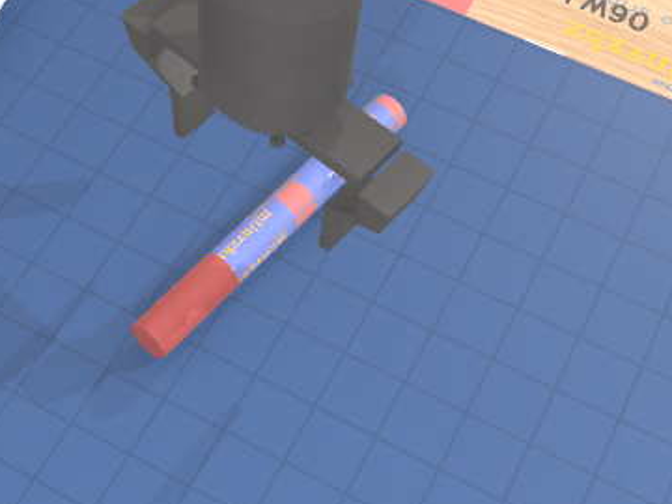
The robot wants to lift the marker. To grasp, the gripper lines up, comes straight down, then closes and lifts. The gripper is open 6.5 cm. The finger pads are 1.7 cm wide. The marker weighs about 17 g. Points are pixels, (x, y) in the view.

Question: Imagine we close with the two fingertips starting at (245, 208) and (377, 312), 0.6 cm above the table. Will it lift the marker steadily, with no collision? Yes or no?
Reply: Yes
